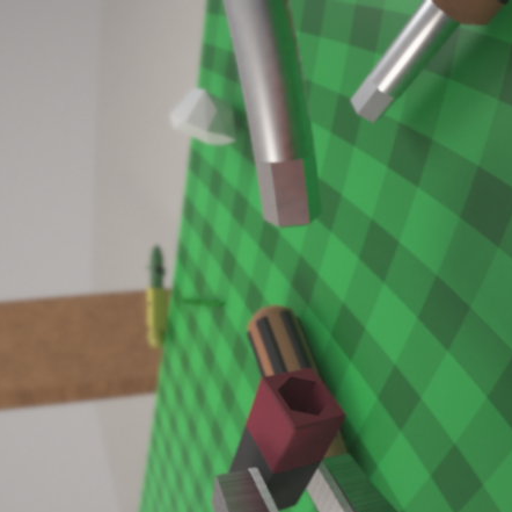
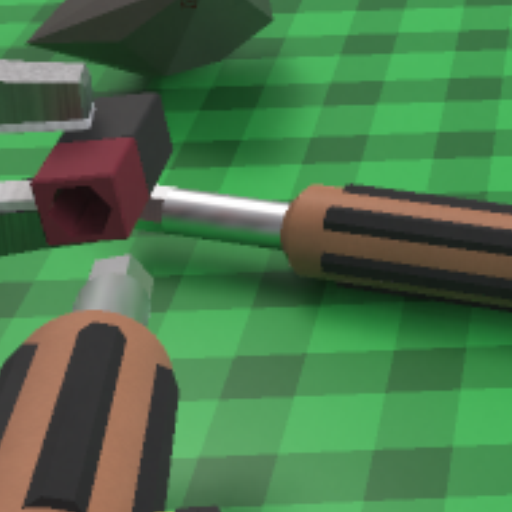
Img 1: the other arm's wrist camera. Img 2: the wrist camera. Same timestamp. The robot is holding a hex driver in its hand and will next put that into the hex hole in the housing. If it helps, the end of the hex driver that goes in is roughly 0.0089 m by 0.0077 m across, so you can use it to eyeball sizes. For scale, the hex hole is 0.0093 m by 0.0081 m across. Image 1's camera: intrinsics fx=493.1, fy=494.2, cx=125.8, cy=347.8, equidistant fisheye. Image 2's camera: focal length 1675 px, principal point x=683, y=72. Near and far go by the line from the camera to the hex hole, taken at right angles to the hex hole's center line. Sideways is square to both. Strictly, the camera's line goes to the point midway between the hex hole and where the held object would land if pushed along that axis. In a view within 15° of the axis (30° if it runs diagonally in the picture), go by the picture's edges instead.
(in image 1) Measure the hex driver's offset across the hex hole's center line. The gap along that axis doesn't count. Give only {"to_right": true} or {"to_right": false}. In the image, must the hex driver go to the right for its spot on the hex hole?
{"to_right": true}
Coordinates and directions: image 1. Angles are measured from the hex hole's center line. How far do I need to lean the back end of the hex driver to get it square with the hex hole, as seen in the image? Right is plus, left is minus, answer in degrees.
19°
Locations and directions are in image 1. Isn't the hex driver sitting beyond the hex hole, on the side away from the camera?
Yes
